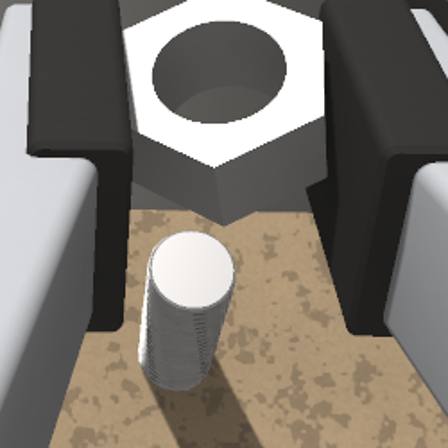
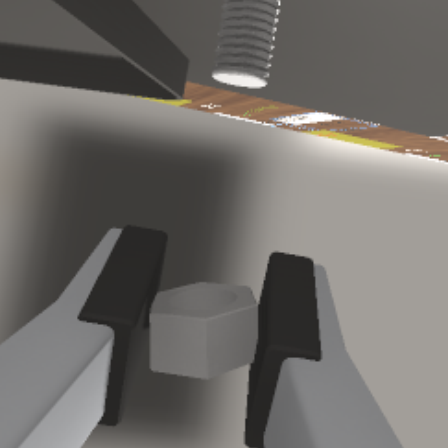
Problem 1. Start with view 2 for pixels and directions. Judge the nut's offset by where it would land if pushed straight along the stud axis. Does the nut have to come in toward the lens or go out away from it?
out
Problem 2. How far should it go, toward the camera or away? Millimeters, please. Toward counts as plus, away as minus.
-3 mm
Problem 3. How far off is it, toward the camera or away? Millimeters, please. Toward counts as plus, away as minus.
+3 mm
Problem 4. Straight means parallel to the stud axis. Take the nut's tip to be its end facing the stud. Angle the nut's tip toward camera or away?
away
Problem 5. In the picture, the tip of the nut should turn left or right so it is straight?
right
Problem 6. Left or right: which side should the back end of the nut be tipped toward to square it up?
Left
